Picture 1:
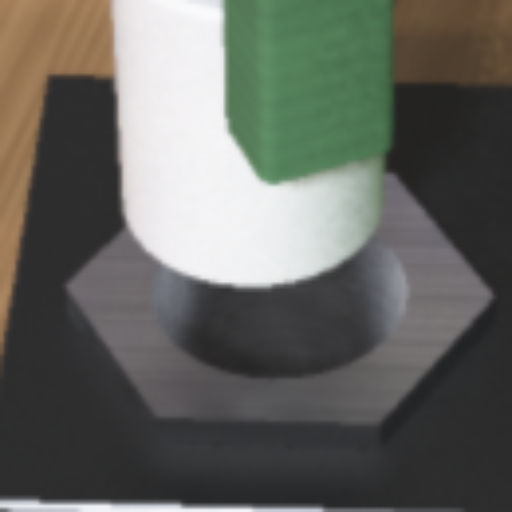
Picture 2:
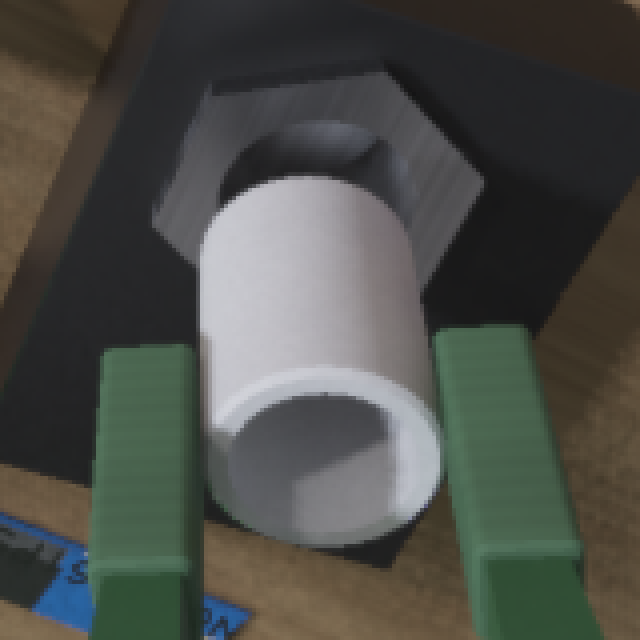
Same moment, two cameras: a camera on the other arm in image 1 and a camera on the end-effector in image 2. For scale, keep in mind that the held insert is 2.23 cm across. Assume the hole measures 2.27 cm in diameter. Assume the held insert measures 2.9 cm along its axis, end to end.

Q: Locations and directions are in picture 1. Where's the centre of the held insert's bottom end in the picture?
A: (253, 195)

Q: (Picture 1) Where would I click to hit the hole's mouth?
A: (279, 291)

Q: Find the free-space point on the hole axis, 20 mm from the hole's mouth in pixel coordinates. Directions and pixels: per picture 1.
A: (274, 115)

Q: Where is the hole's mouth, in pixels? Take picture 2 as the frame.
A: (316, 204)

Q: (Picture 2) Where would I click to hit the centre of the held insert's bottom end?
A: (305, 262)

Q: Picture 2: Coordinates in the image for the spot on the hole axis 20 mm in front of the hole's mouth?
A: (334, 321)

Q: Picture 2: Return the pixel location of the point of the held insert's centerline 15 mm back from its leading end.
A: (314, 360)

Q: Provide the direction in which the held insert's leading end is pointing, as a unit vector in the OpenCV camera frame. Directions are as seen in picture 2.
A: [0.06, -0.48, 0.88]

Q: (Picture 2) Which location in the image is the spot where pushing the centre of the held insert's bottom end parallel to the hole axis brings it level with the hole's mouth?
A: (295, 184)

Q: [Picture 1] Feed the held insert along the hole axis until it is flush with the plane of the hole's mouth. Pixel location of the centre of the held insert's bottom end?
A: (257, 316)

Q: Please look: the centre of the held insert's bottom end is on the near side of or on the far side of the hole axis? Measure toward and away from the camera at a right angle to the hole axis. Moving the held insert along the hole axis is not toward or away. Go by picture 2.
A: near side

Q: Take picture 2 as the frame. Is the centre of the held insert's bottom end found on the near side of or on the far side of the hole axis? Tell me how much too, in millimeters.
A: 3.2 mm to the near side

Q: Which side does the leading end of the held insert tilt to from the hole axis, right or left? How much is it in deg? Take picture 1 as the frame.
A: 0 degrees
